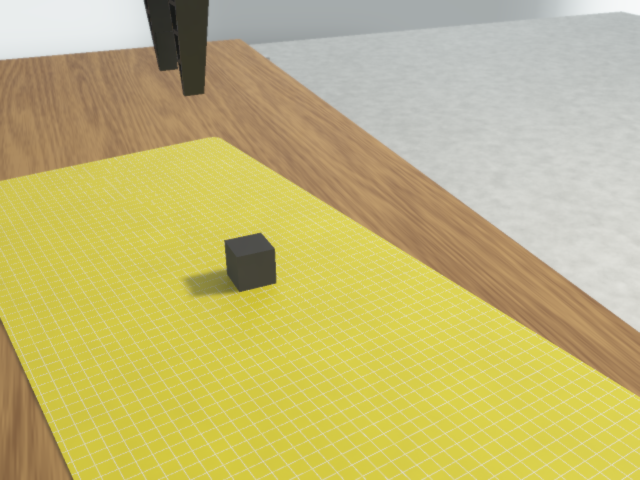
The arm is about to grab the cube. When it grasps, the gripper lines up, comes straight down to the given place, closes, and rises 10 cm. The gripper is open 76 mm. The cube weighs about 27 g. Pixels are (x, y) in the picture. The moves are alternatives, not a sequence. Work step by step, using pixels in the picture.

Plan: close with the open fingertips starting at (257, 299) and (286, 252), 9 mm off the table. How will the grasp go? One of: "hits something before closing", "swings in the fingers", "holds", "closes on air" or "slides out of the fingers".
Way in: clear.
The fingers overlap it by 22 mm from their tips.
They meet a corner or a slope.
That's too steep for friction to hold.
Answer: slides out of the fingers

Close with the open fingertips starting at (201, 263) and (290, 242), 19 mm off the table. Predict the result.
Way in: clear.
The fingers overlap it by 13 mm from their tips.
Width at the pads: 30 mm
Once gripped, the pads press on it head-on.
Weight: about 27 g
Center of mass: (250, 261), 11 mm horizontally from the middle of where it's gripped
The pads can hold that.
Answer: It's held firmly, and lifts cleanly.

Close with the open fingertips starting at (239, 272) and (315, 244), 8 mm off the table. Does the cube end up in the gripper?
Way in: a finger hits the cube at (232, 243).
Answer: No

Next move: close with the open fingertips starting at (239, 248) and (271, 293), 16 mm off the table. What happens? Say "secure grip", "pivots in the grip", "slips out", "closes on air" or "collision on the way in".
Way in: clear.
The fingers overlap it by 15 mm from their tips.
Width at the pads: 30 mm
Once gripped, the pads press on it head-on.
Weight: about 27 g
Center of mass: (250, 261), 1 mm horizontally from the middle of where it's gripped
The pads can hold that.
Answer: secure grip

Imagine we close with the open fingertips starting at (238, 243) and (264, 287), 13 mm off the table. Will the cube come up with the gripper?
Way in: clear.
The fingers overlap it by 18 mm from their tips.
Width at the pads: 31 mm
Once gripped, the pads press on it head-on.
Weight: about 27 g
Center of mass: (250, 261), 0 mm horizontally from the middle of where it's gripped
The pads can hold that.
Answer: Yes.

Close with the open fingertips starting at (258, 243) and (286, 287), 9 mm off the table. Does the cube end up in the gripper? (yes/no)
Way in: clear.
The fingers overlap it by 22 mm from their tips.
Width at the pads: 31 mm
Once gripped, the pads press on it head-on.
Weight: about 27 g
Center of mass: (250, 261), 15 mm horizontally from the middle of where it's gripped
The pads can hold that.
Answer: yes
